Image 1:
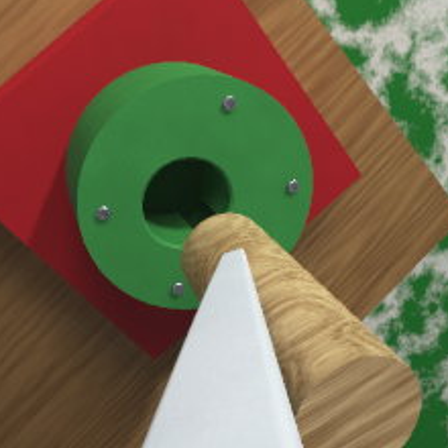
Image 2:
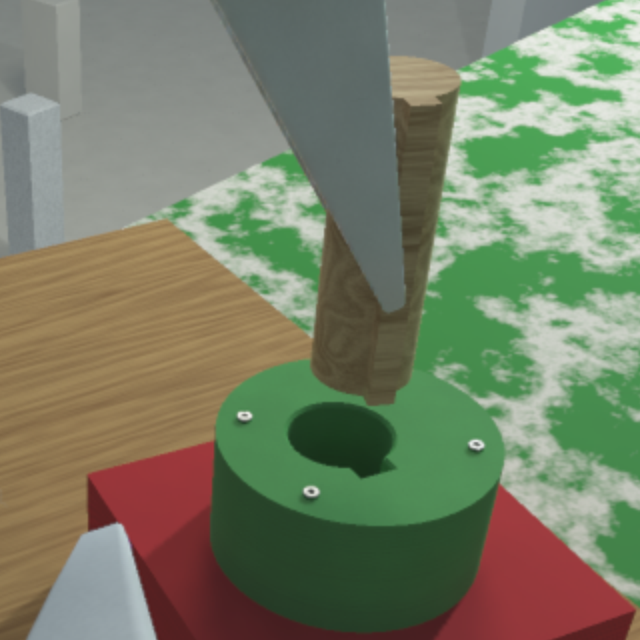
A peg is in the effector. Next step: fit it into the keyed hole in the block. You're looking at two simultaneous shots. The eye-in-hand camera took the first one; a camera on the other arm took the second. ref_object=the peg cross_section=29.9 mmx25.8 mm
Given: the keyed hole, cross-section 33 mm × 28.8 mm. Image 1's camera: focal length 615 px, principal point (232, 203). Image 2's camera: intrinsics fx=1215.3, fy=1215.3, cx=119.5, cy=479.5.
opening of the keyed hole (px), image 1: (188, 204)
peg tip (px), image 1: (224, 255)
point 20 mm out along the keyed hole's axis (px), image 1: (206, 225)
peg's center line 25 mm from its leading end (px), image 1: (255, 294)
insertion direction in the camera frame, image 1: [-0.33, -0.31, 0.89]
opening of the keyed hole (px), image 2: (340, 433)
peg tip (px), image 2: (360, 367)
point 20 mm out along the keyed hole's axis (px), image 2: (348, 372)
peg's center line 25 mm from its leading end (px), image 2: (372, 281)
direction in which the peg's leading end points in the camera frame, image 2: [0.01, 0.79, 0.62]
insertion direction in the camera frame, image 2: [0.00, 0.79, 0.62]
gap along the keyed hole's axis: 26.5 mm
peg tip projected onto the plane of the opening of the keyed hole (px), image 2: (349, 450)
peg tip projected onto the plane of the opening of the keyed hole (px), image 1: (198, 224)
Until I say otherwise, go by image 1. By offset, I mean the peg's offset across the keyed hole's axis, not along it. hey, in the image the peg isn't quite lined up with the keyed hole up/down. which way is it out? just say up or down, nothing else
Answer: down
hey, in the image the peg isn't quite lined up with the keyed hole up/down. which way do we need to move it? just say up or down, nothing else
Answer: up
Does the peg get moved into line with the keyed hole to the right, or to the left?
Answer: left
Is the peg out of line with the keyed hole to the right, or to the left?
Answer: right
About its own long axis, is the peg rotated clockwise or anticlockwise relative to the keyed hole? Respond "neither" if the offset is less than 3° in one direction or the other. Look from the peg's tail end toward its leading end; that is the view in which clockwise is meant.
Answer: clockwise
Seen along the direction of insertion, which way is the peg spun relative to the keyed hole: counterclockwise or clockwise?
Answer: It's spun clockwise.
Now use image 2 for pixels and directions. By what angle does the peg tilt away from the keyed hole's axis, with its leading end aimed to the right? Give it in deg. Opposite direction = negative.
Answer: 0
